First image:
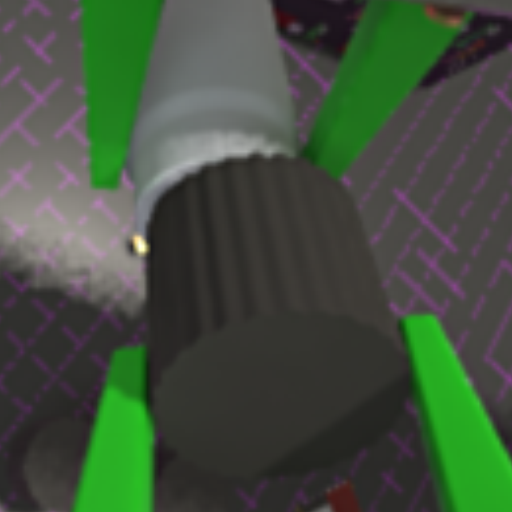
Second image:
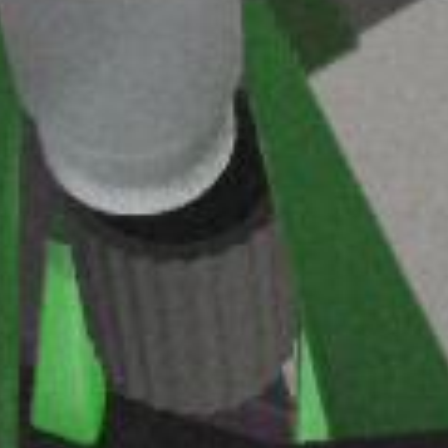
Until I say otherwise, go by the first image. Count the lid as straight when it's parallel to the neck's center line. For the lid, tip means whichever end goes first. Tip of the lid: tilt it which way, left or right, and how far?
1.6° to the right

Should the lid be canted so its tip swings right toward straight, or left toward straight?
Right

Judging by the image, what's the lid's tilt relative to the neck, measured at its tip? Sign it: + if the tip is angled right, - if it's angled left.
-1.6°

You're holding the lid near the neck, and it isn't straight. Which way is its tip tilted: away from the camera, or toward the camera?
away

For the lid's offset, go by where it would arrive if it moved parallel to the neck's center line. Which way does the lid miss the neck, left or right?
right

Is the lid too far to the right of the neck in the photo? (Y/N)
Y

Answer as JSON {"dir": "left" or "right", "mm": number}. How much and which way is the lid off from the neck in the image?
{"dir": "right", "mm": 4.5}
